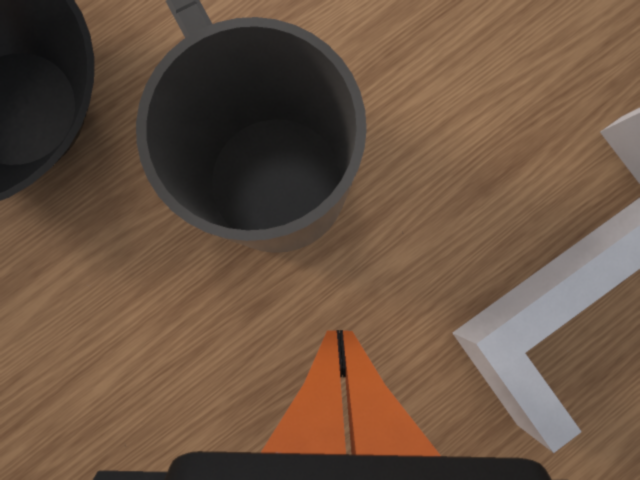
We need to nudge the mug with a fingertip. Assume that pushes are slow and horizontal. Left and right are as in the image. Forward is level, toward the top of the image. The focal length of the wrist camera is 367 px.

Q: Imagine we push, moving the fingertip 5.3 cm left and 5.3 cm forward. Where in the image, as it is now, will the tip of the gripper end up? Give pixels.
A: (210, 205)

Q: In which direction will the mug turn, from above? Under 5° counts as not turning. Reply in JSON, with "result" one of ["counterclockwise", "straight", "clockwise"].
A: {"result": "clockwise"}
